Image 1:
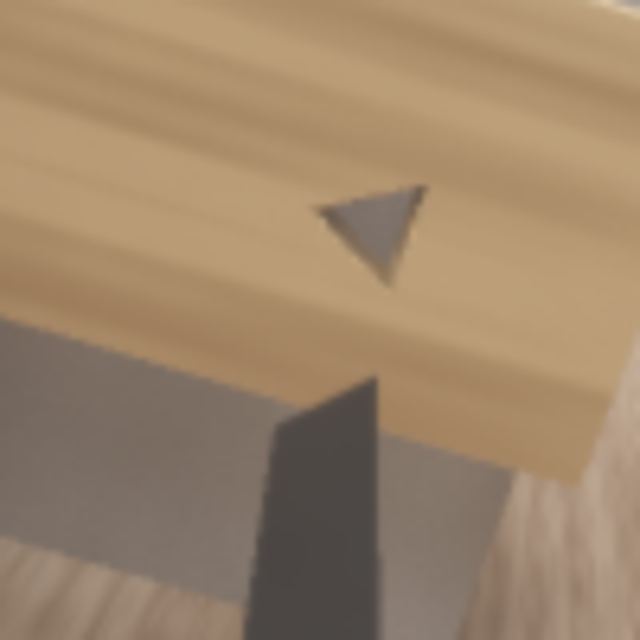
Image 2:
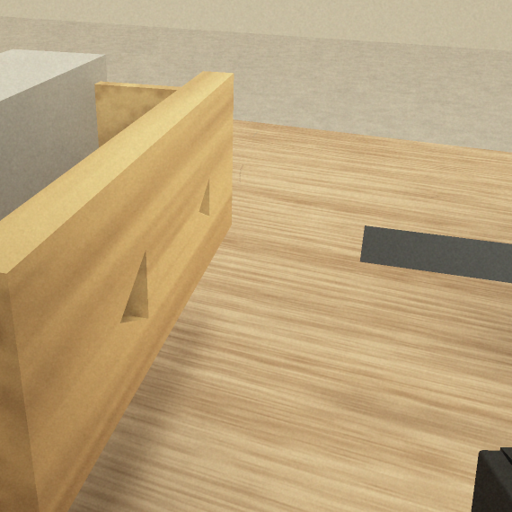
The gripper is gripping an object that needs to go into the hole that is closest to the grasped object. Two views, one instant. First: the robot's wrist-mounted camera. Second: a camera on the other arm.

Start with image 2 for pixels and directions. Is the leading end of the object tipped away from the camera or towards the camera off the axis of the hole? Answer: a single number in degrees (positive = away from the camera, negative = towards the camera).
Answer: 1.4

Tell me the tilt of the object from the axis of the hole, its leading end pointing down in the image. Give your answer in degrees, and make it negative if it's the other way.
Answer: -0.7

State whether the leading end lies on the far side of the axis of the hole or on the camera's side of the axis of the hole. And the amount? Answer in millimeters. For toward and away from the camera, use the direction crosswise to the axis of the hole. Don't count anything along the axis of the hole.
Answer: far side, 0.9 mm

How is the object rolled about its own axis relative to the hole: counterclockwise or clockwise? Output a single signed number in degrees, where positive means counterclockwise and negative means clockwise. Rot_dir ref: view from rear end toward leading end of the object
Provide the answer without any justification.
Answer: 16.3

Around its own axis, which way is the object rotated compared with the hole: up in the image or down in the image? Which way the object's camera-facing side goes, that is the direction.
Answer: down
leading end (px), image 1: (342, 429)
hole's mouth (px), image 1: (376, 230)
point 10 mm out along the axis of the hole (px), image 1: (380, 264)
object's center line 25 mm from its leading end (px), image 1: (333, 604)
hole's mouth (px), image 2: (206, 201)
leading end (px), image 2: (362, 246)
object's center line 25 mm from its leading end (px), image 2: (499, 265)
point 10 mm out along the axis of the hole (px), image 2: (253, 206)
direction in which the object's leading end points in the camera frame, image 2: [-0.96, -0.11, 0.26]
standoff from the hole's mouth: 32.1 mm
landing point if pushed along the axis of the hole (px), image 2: (204, 227)
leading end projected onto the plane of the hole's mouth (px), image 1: (338, 285)
